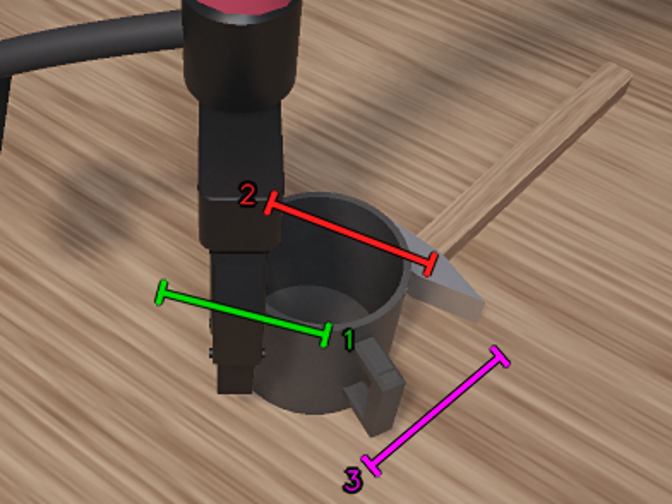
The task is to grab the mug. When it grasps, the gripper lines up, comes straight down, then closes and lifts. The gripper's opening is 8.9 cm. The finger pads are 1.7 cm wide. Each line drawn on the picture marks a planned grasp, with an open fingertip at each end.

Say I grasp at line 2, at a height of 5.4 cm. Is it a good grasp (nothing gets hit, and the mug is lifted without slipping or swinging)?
No.
